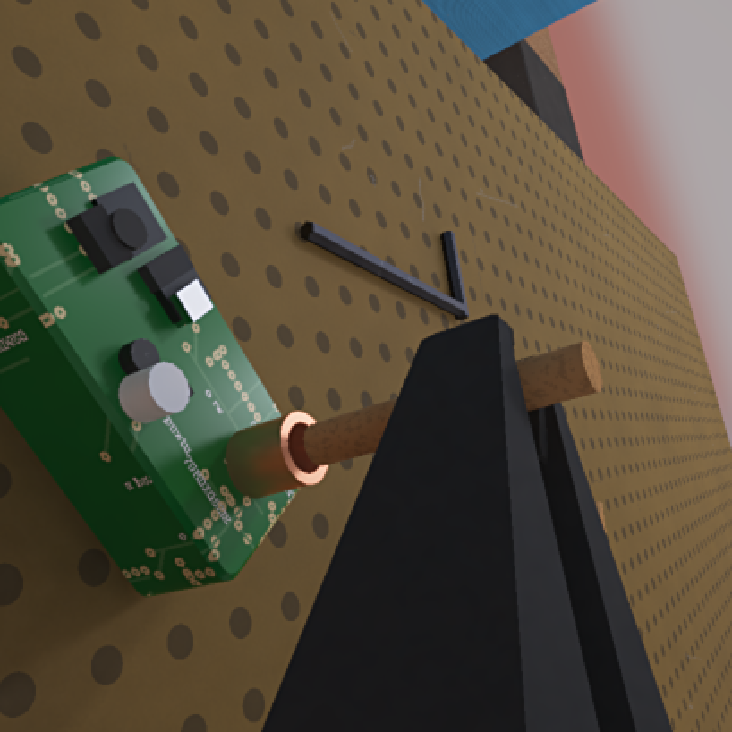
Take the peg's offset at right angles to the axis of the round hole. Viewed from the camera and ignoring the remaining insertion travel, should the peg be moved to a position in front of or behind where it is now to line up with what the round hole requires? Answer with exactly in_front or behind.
behind
